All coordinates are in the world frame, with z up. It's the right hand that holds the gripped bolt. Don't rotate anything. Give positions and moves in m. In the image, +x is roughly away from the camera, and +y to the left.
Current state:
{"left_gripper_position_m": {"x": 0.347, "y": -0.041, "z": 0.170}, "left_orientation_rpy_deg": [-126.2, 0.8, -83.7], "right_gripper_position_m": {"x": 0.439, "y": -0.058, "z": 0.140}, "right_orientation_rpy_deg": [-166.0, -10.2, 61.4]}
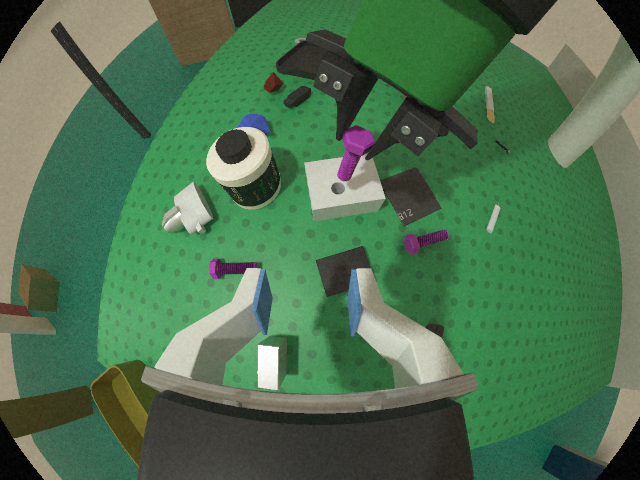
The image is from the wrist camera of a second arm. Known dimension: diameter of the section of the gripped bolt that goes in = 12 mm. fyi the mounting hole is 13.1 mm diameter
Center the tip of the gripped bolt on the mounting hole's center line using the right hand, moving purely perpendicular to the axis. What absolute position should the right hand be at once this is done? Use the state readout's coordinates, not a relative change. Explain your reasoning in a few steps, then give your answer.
Now at {"x": 0.439, "y": -0.058, "z": 0.140}
Move by {"x": 0.004, "y": 0.003, "z": 0.000}
x: 0.439 + 0.004 = 0.443
y: -0.058 + 0.003 = -0.055
z: 0.140 + 0.000 = 0.140
Answer: {"x": 0.443, "y": -0.055, "z": 0.140}
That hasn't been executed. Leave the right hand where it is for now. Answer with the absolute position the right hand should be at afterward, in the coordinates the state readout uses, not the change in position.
{"x": 0.439, "y": -0.058, "z": 0.140}
